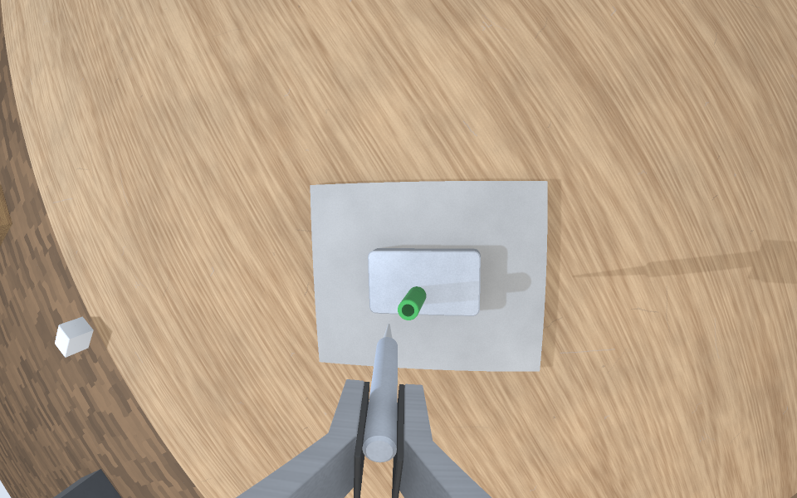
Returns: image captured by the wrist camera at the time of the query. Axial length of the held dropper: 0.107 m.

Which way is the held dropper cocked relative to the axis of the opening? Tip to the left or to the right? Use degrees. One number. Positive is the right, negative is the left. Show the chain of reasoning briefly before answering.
Tip at [388, 324]
50 mm back along its center line: [385, 365]
If it were straight, that would be at [362, 362]
The difference has a component of 23.3 px to the right
At about 2.53 px/mm, that's 23.3 / 2.53 = 9.2 mm
Its back end leans asin(9.2 / 50) = 11° that way, so its tip points to the left
Final answer: -11
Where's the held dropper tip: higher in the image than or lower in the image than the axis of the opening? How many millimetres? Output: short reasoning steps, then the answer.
Tip at [388, 324], opening at [407, 310]
Gap along the axis ≈ 20.1 mm
Pushed straight in, it lands at [396, 313]
Its miss has a component of 3.7 px toward the bottom of the picture
Scale that way ≈ 1.77 px/mm
Offset = 3.7 / 1.77 = 2.1 mm
Final answer: 2.1 mm lower
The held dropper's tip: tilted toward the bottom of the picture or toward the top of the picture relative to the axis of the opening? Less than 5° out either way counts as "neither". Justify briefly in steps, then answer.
Tip at [388, 324]
50 mm back along its center line: [385, 365]
If it were straight, that would be at [362, 362]
The difference has a component of 1.7 px toward the bottom of the picture
At about 2.36 px/mm, that's 1.7 / 2.36 = 0.7 mm
Its back end leans asin(0.7 / 50) = 1° that way, so its tip points toward the top of the picture
Final answer: neither
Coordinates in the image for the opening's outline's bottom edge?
[407, 316]
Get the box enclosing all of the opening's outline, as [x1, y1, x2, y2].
[401, 304, 414, 316]
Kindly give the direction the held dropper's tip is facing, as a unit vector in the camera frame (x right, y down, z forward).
[0.00, -0.15, 0.99]
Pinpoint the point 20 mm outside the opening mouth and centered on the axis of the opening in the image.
[401, 321]
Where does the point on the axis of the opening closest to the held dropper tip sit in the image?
[401, 321]
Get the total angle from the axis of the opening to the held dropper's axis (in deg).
11
